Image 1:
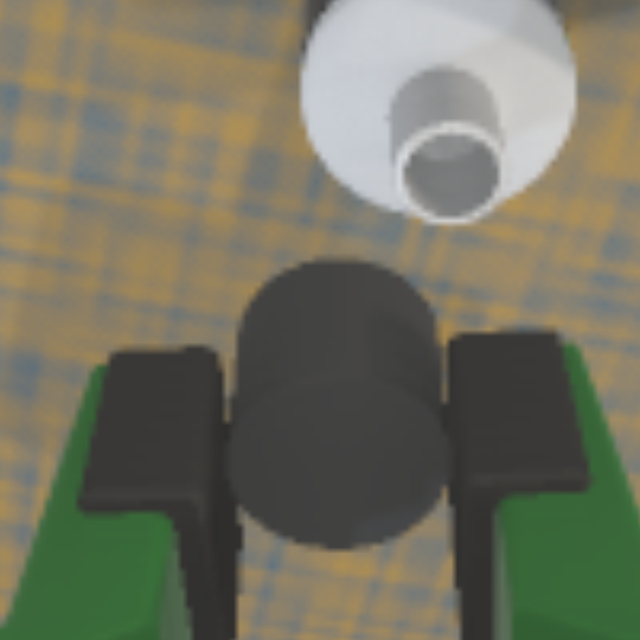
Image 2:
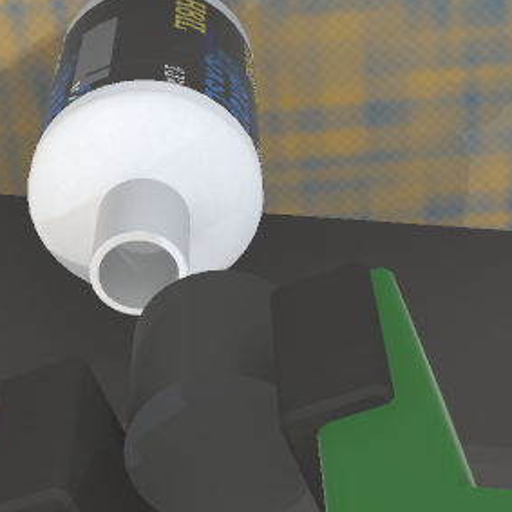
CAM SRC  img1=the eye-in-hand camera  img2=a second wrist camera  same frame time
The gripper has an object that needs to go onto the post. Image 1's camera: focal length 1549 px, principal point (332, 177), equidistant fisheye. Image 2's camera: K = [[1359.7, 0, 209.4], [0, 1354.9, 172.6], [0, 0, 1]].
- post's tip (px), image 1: (451, 175)
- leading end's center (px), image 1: (338, 343)
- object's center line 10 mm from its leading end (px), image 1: (338, 419)
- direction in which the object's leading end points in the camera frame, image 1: [0.00, -0.47, 0.88]
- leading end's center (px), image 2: (221, 342)
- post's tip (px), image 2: (138, 275)
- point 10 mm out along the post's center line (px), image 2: (134, 328)
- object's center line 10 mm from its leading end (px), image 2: (222, 411)
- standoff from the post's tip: 22 mm
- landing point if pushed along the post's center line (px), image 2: (220, 222)
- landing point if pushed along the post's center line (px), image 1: (337, 208)
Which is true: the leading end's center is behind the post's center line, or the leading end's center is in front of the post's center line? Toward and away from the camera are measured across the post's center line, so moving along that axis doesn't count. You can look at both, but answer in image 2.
in front
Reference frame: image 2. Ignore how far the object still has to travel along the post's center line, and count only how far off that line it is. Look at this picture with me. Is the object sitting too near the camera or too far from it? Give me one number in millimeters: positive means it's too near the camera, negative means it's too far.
+7 mm
